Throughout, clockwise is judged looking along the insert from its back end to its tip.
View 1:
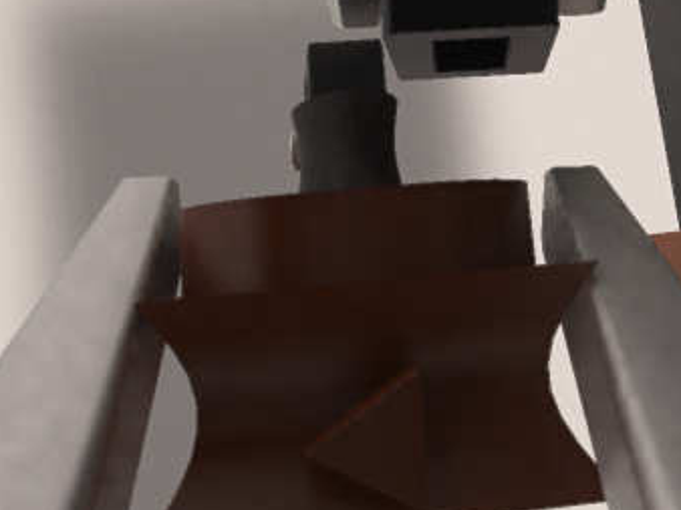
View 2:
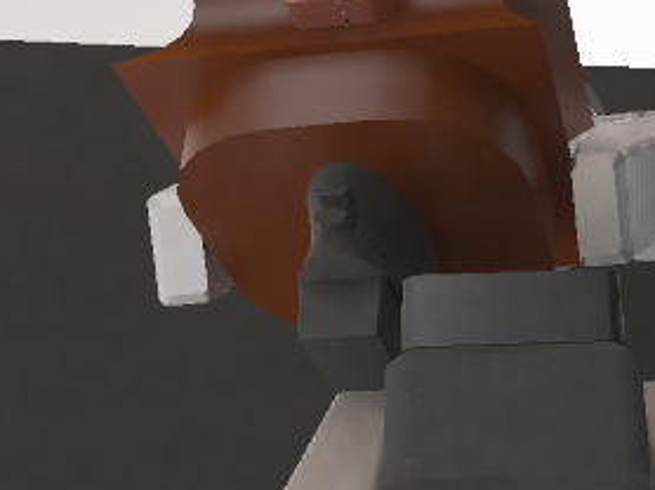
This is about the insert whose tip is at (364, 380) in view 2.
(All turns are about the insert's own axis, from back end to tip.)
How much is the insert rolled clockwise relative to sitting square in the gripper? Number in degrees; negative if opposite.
+4

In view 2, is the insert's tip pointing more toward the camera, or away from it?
Toward
